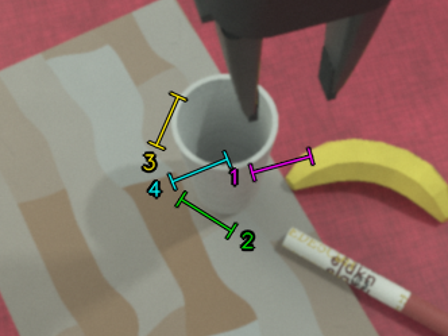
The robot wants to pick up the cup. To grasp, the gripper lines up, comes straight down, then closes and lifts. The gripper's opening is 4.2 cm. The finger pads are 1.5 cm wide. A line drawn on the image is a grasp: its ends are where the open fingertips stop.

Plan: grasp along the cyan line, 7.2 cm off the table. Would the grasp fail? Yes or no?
No
